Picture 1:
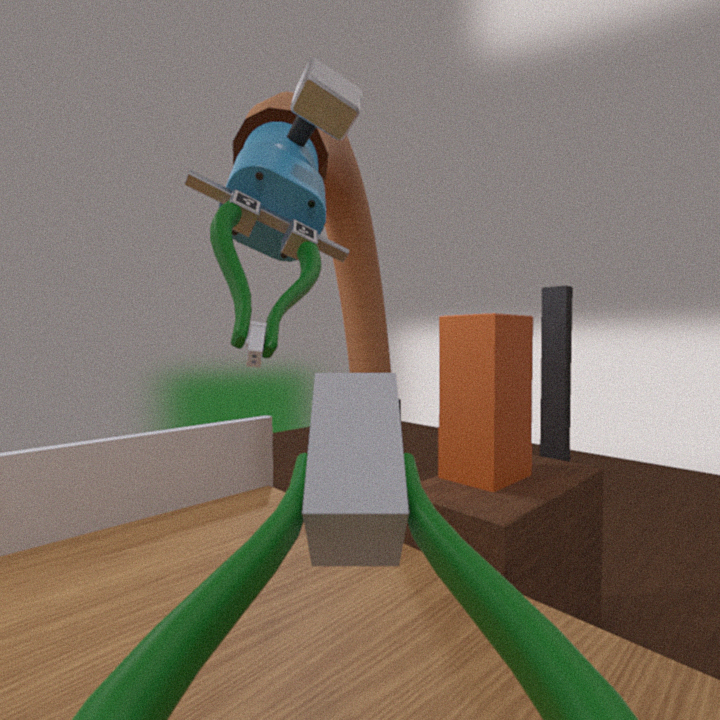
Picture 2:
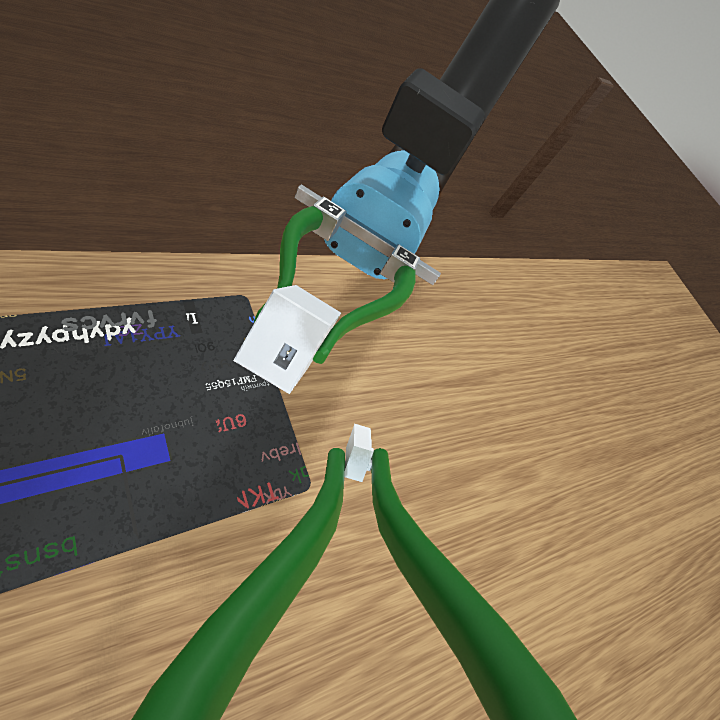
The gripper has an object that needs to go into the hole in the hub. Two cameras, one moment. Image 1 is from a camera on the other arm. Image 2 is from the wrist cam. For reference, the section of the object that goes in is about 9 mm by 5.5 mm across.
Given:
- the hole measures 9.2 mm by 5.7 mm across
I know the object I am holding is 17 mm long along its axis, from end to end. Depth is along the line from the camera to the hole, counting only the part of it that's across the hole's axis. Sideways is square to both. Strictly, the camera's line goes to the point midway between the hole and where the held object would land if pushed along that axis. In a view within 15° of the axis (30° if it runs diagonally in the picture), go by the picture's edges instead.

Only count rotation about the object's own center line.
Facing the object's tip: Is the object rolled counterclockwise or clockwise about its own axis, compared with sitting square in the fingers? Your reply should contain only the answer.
Counterclockwise
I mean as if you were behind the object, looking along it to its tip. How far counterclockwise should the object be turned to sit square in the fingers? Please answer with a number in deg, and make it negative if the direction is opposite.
+18
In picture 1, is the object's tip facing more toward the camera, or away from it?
Toward
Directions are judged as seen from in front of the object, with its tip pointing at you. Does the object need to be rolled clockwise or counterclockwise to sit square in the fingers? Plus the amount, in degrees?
18° clockwise
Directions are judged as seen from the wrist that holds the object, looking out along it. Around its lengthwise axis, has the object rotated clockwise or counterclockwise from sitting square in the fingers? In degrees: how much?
18° clockwise
